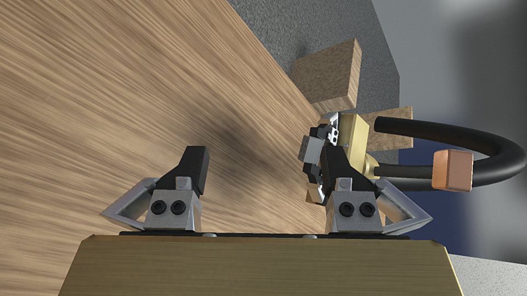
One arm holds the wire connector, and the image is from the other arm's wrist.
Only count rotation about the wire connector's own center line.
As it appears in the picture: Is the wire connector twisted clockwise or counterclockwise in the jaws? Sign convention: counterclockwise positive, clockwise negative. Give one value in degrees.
-15
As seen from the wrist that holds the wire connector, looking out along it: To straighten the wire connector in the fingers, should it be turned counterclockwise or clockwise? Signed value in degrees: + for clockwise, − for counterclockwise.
15
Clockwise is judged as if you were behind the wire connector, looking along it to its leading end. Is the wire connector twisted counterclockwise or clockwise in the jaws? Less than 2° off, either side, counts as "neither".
counterclockwise
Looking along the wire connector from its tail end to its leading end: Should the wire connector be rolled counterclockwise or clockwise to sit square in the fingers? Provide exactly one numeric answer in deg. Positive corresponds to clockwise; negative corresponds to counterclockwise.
15
